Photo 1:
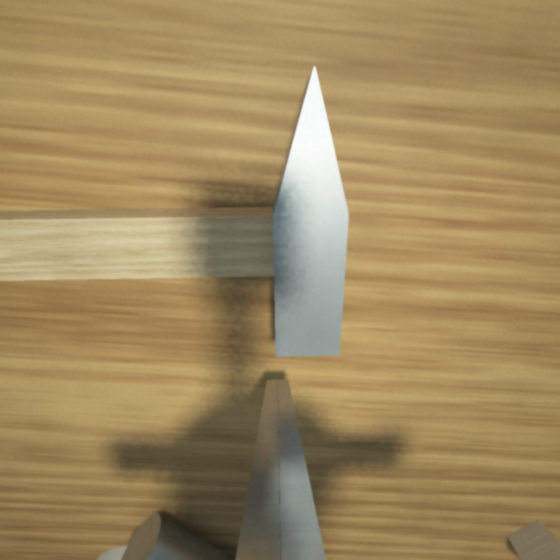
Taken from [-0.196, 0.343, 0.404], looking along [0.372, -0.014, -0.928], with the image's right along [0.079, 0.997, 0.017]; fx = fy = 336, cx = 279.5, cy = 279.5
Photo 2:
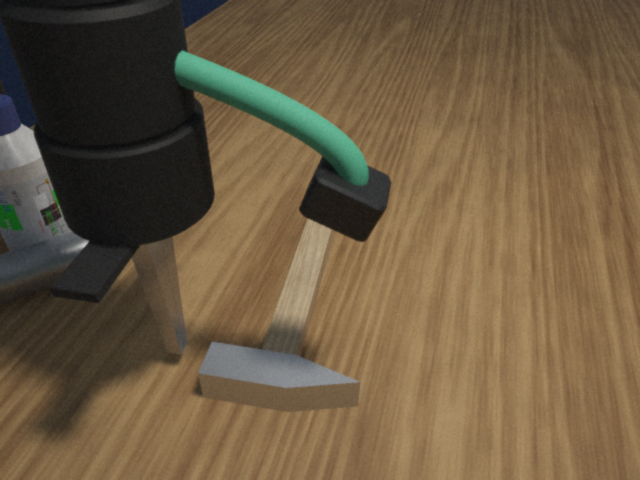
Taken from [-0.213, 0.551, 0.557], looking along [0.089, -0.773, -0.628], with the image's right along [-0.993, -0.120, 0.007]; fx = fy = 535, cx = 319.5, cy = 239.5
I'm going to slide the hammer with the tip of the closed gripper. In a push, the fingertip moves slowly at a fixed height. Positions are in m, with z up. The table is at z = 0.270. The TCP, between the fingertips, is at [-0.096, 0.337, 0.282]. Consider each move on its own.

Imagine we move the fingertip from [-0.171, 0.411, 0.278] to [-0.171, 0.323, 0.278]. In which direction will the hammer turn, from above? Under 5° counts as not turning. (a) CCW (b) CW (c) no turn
a

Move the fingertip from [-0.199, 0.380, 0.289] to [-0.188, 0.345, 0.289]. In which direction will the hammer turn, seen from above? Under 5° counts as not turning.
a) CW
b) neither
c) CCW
c

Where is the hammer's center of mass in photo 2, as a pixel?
[274, 358]

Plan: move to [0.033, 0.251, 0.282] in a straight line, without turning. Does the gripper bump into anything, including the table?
Yes.

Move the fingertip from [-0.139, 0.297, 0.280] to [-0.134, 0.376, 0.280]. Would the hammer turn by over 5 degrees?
Yes

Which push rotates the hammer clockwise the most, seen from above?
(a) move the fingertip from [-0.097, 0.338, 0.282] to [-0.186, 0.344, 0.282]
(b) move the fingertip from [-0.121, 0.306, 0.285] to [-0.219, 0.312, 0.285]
(b)
